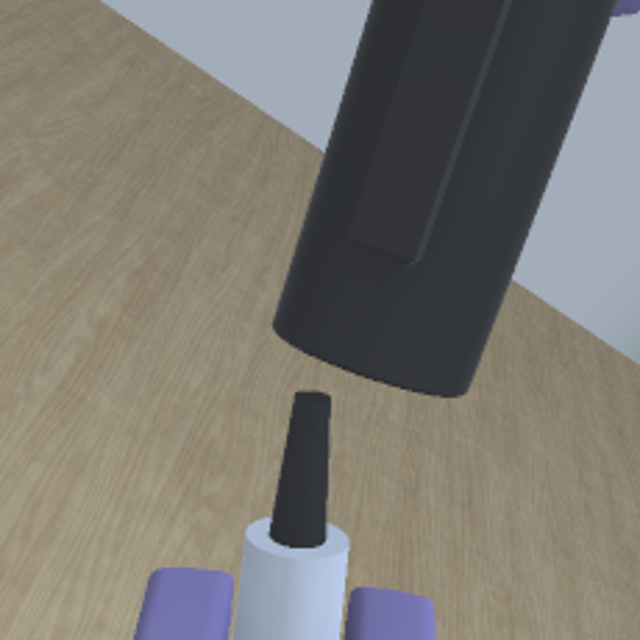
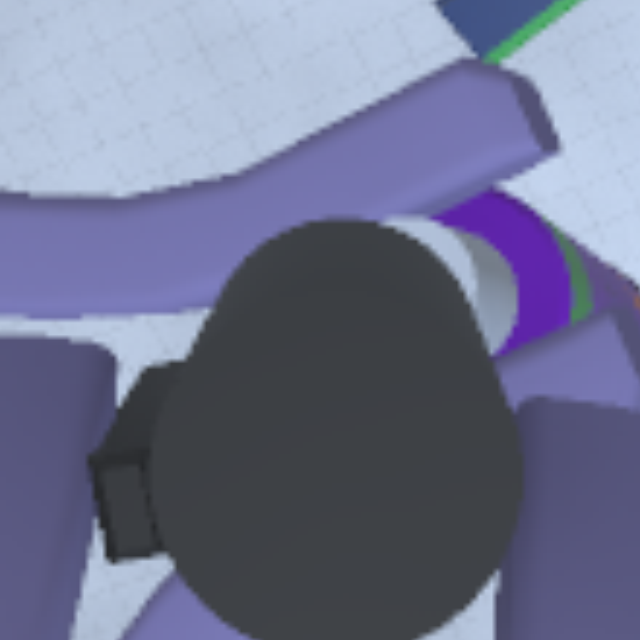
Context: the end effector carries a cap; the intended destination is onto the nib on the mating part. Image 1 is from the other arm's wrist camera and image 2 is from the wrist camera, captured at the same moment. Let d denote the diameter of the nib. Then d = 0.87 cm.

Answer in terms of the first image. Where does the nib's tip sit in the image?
(312, 396)

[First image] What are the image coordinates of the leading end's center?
(368, 361)

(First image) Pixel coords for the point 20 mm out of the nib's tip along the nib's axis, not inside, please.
(346, 87)

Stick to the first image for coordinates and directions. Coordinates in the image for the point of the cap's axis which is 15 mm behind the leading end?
(448, 131)

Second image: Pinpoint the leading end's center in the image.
(342, 355)

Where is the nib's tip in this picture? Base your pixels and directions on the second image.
(373, 275)

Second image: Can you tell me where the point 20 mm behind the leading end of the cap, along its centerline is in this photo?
(339, 413)

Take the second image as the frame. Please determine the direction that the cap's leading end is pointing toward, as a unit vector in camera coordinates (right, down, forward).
[0.04, -0.19, 0.98]

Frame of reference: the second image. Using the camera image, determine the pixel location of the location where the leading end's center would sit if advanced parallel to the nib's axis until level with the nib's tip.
(355, 357)

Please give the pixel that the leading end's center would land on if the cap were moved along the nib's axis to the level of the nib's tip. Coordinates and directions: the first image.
(362, 412)

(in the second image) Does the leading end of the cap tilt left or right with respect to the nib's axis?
Left

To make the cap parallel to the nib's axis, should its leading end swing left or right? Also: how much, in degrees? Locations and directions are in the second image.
10.0° right

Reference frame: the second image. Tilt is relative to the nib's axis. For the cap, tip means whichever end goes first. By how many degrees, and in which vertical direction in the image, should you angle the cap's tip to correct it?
8.8° down

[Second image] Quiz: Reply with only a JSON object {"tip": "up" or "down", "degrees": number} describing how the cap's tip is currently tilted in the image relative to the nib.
{"tip": "up", "degrees": 8.8}

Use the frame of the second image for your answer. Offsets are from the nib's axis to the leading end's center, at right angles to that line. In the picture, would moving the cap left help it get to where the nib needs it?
No

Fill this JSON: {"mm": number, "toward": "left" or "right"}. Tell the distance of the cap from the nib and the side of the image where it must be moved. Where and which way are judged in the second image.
{"mm": 1, "toward": "right"}

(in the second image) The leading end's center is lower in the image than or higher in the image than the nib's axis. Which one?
Lower

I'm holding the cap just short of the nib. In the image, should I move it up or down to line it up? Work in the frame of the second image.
up
